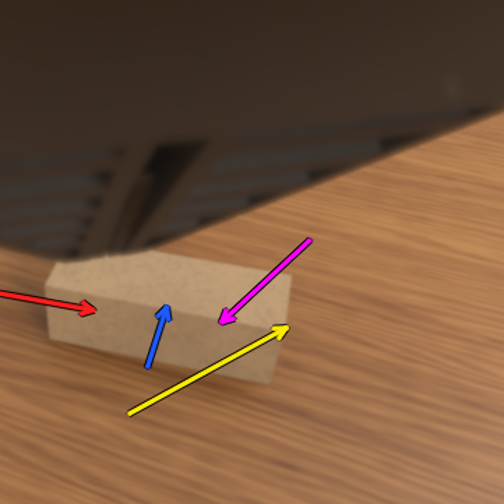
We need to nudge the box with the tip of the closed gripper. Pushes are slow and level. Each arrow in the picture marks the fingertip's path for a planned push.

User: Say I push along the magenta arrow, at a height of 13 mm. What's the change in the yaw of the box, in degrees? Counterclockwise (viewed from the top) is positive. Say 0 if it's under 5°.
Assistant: -50
